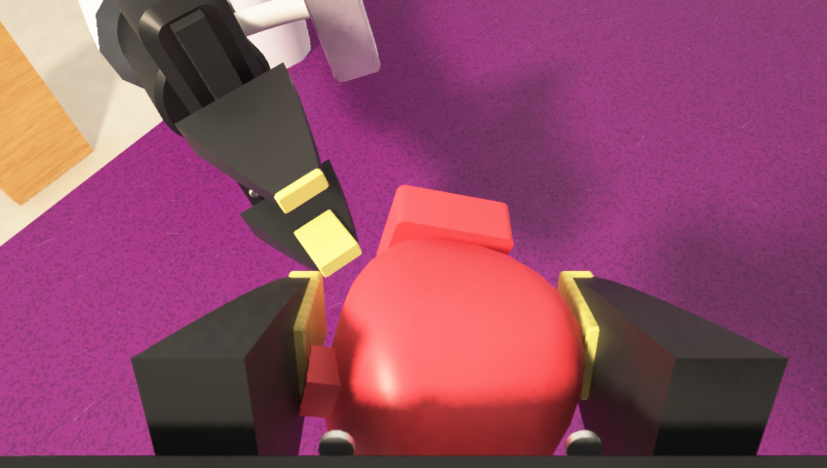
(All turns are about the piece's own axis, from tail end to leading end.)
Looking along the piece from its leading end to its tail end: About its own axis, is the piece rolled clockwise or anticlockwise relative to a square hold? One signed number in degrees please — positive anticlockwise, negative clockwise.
14

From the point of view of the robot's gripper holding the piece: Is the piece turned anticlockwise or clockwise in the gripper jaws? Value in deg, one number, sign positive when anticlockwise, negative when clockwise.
-14
